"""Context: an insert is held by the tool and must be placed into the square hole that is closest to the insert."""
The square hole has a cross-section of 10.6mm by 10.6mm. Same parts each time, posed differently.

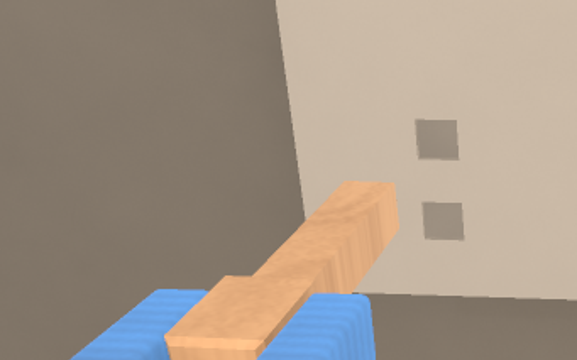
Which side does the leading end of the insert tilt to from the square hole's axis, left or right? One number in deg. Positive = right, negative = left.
+1
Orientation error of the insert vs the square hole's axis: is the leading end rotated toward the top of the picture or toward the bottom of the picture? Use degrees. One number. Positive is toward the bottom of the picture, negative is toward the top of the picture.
-2
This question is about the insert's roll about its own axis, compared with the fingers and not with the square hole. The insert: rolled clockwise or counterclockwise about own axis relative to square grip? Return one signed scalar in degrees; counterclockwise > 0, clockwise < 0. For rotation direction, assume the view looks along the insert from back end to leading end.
0
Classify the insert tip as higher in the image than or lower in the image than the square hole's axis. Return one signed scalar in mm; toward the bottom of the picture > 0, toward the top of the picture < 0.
-2.2

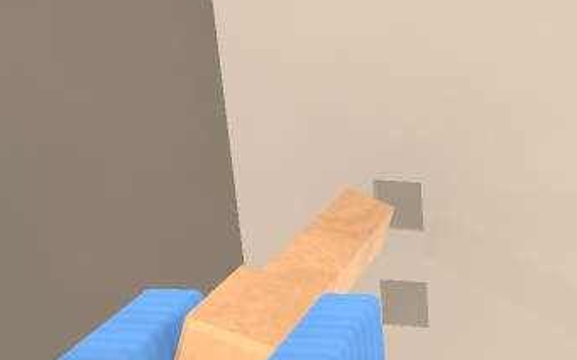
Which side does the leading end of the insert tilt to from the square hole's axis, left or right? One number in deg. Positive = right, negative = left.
-7
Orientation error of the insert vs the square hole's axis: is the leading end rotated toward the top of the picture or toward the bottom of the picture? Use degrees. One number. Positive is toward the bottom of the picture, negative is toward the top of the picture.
-3
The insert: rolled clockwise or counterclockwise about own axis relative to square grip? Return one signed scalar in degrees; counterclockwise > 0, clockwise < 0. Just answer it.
-22
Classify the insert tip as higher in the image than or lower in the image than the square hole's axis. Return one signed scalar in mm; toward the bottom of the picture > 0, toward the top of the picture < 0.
+0.5
